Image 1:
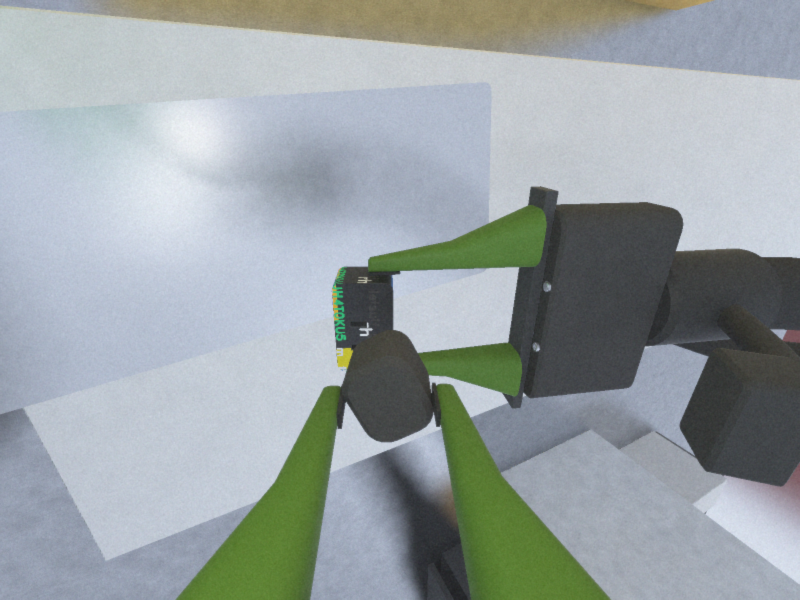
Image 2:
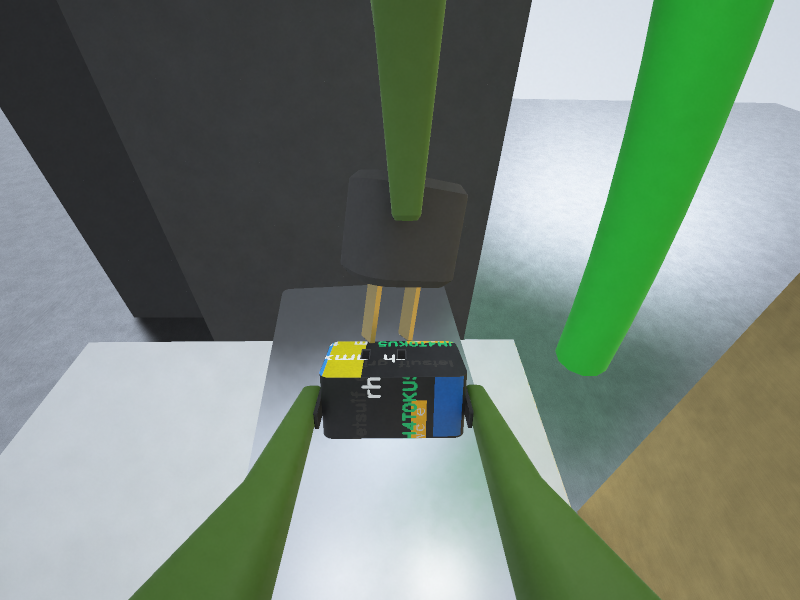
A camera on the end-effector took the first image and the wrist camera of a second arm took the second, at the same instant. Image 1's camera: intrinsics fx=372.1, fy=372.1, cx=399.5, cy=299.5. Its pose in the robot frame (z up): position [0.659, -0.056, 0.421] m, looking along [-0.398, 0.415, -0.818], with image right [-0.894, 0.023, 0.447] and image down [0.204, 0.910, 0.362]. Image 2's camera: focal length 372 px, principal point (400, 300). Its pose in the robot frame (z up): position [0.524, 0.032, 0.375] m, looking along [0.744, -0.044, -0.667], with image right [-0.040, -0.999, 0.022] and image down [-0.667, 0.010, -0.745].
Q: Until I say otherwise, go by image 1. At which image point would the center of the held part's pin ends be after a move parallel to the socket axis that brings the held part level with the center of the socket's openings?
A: (391, 333)
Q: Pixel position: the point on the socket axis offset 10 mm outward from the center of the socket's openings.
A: (357, 347)
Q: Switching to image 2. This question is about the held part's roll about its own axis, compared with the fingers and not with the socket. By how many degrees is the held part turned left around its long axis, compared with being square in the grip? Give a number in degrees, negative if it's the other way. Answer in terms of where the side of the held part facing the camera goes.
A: -28
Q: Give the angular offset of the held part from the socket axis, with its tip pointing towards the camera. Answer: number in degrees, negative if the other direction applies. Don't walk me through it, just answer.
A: 2
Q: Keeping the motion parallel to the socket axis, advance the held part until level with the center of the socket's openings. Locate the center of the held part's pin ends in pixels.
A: (387, 375)
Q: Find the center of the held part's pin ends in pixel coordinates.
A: (386, 338)
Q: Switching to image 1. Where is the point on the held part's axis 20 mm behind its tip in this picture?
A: (390, 367)
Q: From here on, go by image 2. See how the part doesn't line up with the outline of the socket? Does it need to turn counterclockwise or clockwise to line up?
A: clockwise
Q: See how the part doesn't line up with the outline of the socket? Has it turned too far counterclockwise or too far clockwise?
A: counterclockwise
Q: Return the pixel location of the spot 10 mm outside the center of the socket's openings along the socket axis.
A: (383, 327)
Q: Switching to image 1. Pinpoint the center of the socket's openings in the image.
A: (358, 336)
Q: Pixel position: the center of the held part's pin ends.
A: (392, 346)
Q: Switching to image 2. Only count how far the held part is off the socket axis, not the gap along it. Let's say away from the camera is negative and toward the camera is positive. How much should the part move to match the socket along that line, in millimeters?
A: -15.7 mm
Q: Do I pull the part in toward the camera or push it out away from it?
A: Push it out away from the camera, 15.7 mm.
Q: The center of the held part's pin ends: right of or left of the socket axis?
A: Right
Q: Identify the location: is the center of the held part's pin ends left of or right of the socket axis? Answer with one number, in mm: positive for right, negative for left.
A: 1.1
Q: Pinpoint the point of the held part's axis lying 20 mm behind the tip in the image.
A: (396, 274)
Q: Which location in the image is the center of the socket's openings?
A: (383, 353)
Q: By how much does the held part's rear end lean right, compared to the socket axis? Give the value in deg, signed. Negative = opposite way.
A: 8
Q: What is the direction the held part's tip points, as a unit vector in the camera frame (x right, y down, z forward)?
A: [-0.14, 0.96, 0.25]
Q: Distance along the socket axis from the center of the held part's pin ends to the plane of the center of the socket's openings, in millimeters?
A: 12.5 mm
